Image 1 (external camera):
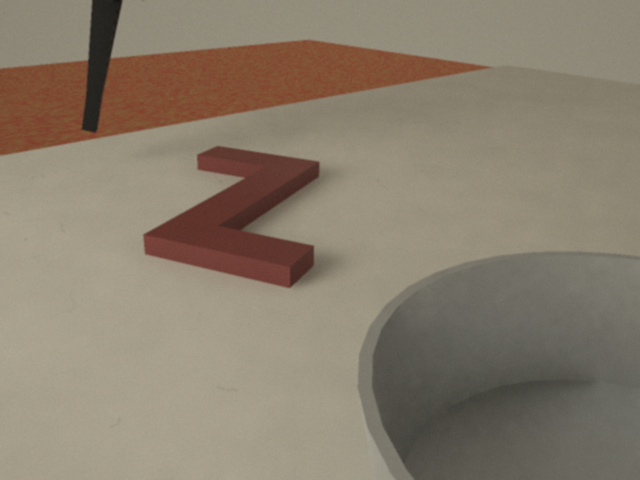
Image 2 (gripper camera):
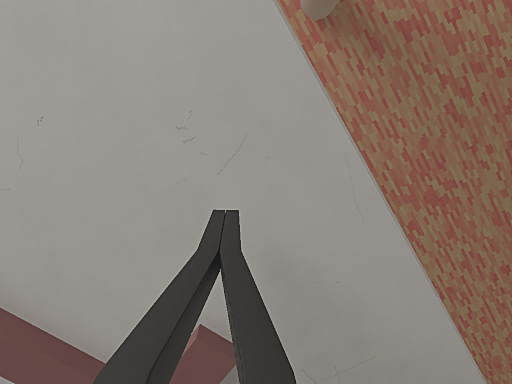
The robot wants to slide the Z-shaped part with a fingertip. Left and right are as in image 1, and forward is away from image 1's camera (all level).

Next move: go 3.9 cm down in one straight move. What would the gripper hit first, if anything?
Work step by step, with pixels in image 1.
Path of the gripper's tip: (89, 129) to (95, 181)
Height above the table: 2.7 cm to -1.2 cm
After 2.7 cm, a finger hits the table at (100, 166).
Answer: The table
